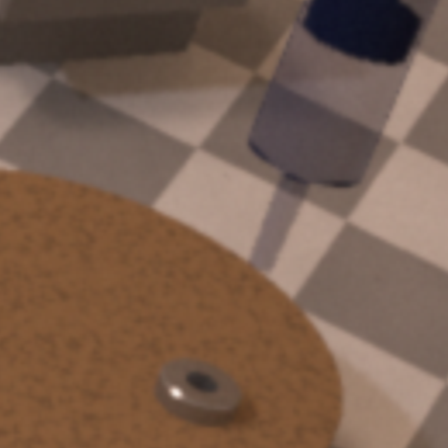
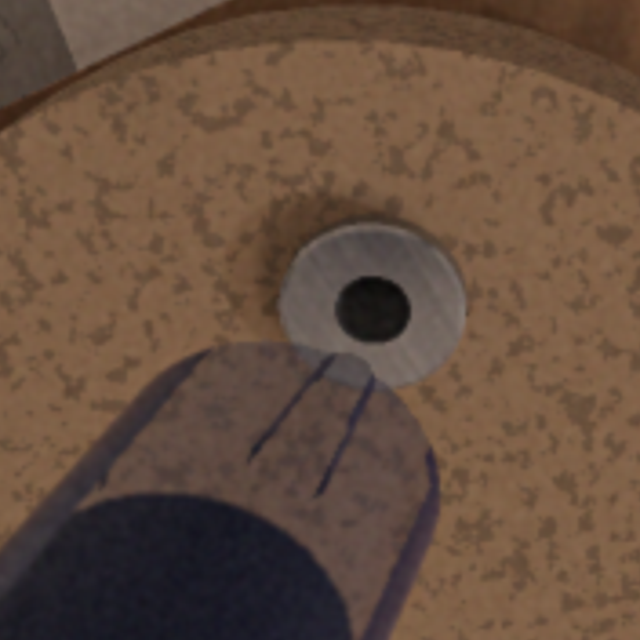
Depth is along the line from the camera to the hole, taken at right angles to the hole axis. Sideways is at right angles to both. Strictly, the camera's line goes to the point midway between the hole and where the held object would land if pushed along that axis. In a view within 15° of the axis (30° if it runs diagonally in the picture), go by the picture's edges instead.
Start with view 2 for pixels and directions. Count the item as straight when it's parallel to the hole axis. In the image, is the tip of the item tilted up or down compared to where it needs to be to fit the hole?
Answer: up

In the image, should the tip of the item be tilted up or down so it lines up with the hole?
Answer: down

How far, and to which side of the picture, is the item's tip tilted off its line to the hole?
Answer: 7° to the right

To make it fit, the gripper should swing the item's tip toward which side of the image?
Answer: Left

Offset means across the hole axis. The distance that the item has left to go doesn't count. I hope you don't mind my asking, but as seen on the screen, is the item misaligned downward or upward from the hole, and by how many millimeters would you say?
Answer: Upward, 1.1 mm
